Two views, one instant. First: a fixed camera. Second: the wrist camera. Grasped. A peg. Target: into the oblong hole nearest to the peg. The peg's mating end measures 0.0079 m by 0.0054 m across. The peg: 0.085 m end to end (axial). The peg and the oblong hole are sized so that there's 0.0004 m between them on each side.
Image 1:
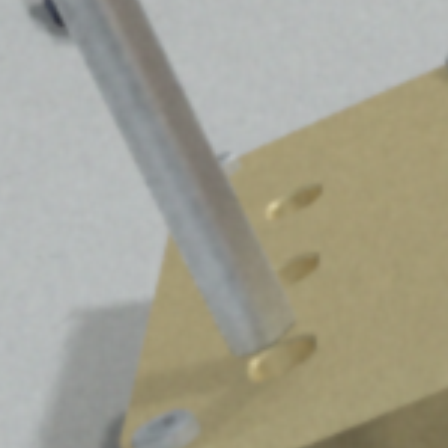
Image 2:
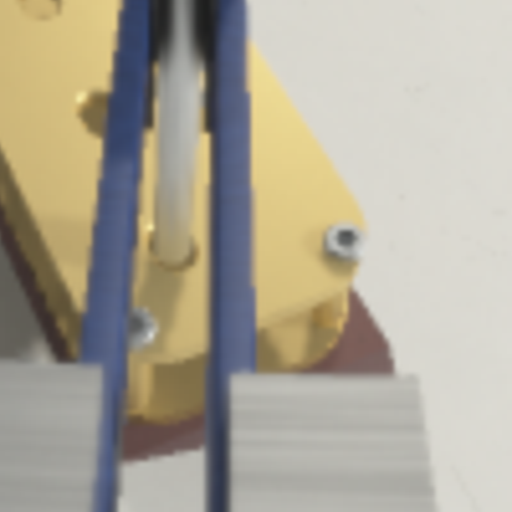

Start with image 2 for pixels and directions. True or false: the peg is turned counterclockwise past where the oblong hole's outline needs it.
False
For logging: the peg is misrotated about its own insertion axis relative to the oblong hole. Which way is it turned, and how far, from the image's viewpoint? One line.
clockwise 27 degrees
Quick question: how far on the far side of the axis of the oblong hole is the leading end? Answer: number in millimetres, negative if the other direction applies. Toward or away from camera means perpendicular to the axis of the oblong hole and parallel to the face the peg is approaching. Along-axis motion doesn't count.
-1.0
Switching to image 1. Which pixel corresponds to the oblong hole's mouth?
(282, 357)
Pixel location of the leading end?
(266, 338)
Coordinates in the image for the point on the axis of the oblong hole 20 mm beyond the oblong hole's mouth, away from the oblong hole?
(188, 170)
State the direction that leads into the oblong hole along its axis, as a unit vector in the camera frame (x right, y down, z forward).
[0.45, 0.86, 0.22]
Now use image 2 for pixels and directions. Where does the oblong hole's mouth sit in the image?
(172, 245)
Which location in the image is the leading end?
(172, 241)
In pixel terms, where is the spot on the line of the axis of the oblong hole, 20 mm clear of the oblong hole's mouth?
(175, 165)
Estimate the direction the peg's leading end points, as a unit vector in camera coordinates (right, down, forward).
[-0.04, 0.64, 0.76]
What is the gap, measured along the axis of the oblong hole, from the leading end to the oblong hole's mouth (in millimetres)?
2.5 mm
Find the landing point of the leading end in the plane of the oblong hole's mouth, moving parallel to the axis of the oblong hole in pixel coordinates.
(172, 251)
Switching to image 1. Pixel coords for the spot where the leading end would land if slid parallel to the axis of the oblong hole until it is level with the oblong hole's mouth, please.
(277, 362)
